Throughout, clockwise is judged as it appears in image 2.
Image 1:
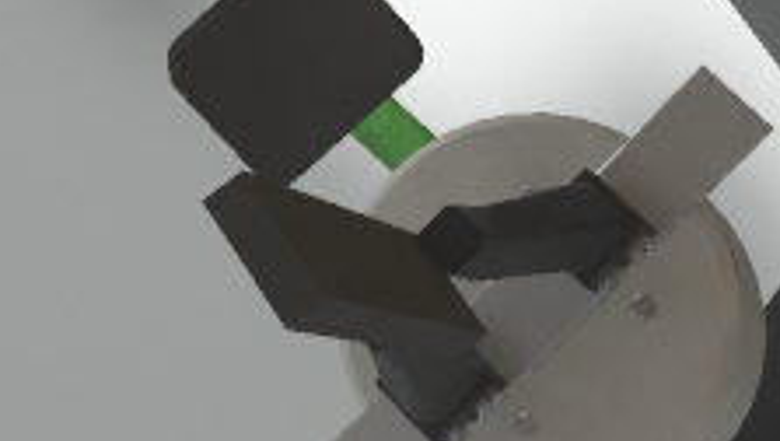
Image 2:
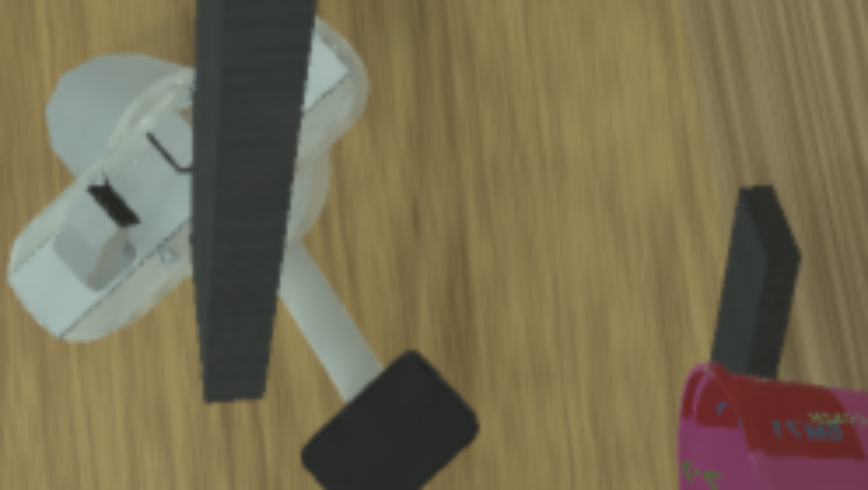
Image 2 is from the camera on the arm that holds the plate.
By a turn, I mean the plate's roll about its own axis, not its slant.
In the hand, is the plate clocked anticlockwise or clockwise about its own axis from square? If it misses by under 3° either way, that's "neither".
anticlockwise
